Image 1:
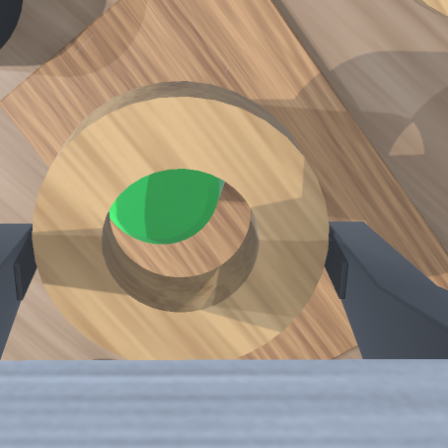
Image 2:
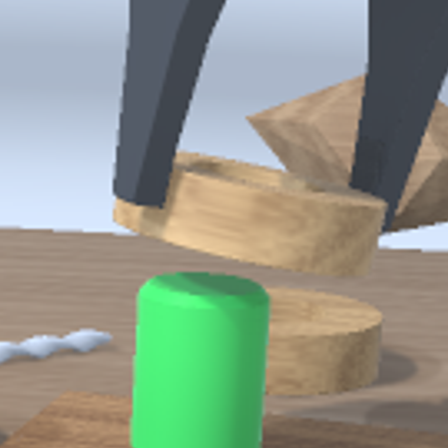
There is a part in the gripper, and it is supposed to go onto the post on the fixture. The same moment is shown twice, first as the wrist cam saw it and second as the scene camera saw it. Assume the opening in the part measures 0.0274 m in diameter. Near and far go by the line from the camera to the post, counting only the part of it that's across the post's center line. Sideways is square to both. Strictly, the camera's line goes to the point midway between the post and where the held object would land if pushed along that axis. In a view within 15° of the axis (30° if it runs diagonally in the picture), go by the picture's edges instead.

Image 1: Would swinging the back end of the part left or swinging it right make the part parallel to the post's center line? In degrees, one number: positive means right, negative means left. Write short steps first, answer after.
Leading end at [180, 214]
10 mm back along its center line: [180, 235]
If it were straight, that would be at [170, 232]
The difference has a component of 9.3 px right
At about 5.57 px/mm, that's 9.3 / 5.57 = 1.7 mm
Its back end leans asin(1.7 / 10) = 10° that way, so its leading end points left
Answer: -10
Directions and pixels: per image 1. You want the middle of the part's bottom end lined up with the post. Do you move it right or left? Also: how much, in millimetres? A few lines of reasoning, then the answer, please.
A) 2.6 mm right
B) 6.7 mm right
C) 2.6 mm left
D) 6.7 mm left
Leading end at [180, 214], post at [155, 189]
Gap along the axis ≈ 7.6 mm
Pushed straight on, it lands at [186, 201]
Its miss has a component of 32.9 px right
Scale that way ≈ 4.89 px/mm
Offset = 32.9 / 4.89 = 6.7 mm
Answer: D
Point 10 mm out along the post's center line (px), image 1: [144, 204]
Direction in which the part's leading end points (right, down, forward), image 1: [0.01, -0.37, 0.93]
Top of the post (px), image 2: [205, 284]
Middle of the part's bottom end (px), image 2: [240, 245]
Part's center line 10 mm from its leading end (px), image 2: [252, 194]
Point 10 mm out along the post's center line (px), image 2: [208, 233]
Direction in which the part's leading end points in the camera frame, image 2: [-0.20, 0.96, 0.22]
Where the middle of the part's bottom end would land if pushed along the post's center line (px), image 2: [238, 283]
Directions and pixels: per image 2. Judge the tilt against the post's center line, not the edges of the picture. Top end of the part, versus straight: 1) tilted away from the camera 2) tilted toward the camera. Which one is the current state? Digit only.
1
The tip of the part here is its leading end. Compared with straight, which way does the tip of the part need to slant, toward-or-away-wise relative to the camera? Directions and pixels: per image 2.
Away from the camera
